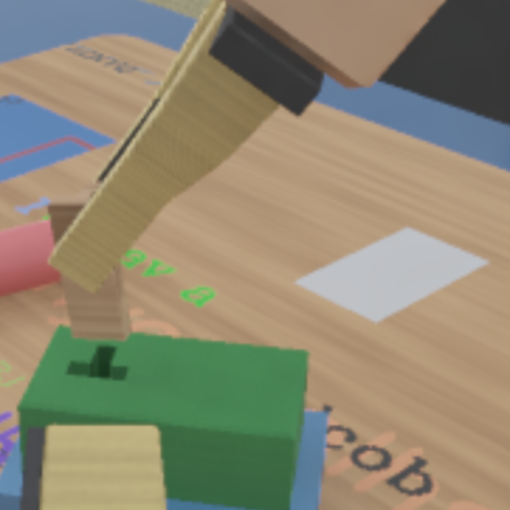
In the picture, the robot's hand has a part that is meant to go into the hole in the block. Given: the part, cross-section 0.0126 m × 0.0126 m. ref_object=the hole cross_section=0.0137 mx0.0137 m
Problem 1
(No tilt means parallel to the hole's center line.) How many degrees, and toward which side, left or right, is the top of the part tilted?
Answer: 8 degrees, left
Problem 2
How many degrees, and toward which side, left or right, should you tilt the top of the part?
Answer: 8 degrees, right
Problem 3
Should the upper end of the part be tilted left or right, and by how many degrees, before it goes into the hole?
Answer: Right, 8 degrees
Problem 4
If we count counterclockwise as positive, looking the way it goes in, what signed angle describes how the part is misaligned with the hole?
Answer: -9°
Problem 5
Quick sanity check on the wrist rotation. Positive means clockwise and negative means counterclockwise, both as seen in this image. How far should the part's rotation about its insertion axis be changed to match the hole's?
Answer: -9°
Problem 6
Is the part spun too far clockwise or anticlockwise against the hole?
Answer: clockwise
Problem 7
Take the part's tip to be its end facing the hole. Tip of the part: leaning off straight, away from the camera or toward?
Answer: Toward
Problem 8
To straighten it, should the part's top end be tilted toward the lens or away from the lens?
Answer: Toward the lens, 5 degrees.
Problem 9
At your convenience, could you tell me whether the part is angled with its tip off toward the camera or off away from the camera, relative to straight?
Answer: Toward
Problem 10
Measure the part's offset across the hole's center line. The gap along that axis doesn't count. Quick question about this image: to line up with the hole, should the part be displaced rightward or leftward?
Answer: It should be displaced leftward.
